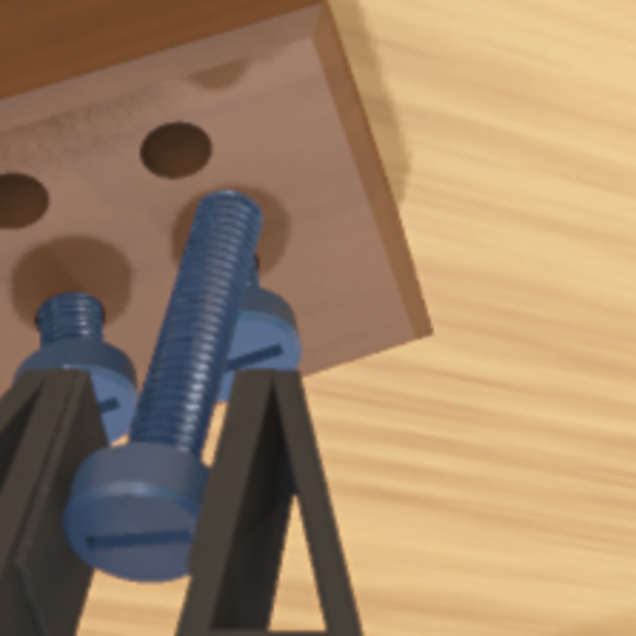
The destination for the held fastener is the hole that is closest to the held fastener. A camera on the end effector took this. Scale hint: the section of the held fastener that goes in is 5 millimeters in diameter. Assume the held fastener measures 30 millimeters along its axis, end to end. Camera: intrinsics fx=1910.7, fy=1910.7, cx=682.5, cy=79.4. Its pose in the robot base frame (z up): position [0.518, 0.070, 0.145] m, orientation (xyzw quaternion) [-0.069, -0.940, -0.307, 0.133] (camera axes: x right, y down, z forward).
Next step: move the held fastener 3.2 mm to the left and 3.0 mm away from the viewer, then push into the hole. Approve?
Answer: No. Swing the held fastener's back end 17.0 degrees to the right and 2.5 degrees toward the viewer, pivoting on its leading end. Then make that move, and push it straight in.
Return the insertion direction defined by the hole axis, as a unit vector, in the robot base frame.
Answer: [0.00, 0.00, -1.00]
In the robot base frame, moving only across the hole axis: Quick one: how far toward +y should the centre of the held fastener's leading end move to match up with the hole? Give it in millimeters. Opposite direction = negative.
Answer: 2.7
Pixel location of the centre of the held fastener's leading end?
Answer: [230, 213]
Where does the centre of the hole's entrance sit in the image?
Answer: [176, 150]
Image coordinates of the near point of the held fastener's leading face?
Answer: [226, 188]
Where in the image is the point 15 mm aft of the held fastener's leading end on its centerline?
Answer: [188, 362]
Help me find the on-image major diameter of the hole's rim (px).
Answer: 73
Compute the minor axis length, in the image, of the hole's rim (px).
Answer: 57
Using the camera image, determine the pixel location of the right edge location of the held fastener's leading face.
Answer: [263, 214]
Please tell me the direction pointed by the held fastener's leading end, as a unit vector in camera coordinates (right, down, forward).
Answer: [0.00, -0.61, 0.79]
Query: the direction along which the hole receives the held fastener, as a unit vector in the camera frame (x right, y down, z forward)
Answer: [-0.29, -0.56, 0.78]
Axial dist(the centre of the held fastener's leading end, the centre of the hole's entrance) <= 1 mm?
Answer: No
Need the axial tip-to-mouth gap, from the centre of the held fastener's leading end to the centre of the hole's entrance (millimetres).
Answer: 12.7
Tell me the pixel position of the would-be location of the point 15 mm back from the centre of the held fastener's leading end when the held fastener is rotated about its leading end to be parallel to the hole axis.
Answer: [254, 350]
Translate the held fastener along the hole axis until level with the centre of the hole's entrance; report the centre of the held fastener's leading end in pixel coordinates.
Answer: [212, 114]
